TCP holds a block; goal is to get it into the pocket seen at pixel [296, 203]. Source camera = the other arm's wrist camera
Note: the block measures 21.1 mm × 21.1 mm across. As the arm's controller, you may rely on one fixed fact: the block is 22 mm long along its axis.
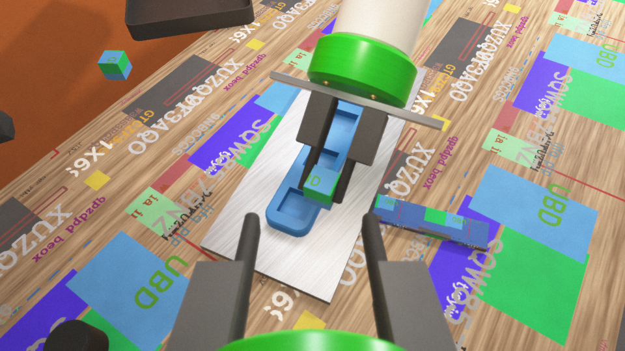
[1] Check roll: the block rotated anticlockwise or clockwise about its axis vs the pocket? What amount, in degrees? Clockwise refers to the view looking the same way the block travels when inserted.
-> 0 degrees
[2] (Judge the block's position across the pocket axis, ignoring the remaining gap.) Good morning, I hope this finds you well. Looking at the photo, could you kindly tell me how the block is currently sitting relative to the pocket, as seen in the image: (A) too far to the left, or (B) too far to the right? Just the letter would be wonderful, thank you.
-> B
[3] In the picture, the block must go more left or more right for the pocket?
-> More left
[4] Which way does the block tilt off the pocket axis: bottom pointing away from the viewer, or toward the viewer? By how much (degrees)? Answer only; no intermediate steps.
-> Away, 1 degree
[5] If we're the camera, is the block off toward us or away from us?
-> away from us
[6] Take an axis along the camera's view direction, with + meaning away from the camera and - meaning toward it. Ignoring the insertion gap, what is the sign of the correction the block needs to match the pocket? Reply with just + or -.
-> -
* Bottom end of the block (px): [322, 195]
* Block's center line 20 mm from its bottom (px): [322, 181]
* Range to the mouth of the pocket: 29.7 cm
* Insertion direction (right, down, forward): [0.02, 0.56, 0.83]
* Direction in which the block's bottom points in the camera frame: [0.03, 0.54, 0.84]
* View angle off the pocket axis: 31 degrees
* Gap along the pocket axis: 7.3 mm
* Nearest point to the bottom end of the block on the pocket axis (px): [296, 198]
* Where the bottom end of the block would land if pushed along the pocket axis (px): [322, 200]
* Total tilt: 2 degrees
